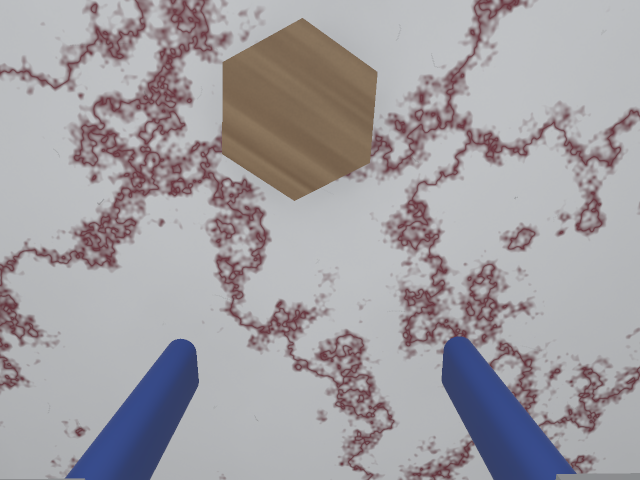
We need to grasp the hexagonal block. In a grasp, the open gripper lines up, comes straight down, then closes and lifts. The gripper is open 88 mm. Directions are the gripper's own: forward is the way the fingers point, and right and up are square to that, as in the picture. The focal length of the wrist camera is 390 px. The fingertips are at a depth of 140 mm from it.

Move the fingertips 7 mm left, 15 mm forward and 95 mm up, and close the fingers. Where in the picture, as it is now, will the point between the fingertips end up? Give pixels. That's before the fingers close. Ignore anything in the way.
(297, 92)

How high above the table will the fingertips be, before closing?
9 mm

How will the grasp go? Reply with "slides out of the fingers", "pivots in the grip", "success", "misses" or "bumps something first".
success

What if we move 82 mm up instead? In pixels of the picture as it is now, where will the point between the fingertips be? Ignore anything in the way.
(318, 129)
